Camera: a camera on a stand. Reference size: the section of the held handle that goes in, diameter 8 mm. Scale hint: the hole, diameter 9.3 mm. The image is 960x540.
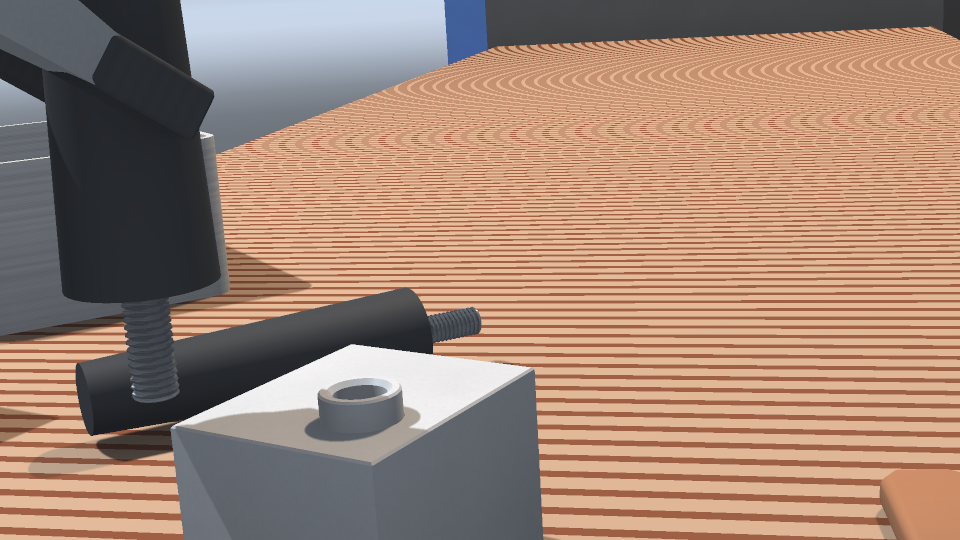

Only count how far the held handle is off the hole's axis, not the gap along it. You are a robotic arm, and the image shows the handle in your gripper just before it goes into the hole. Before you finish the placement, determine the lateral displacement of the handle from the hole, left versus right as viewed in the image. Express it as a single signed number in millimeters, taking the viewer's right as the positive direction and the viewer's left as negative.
-33.6 mm
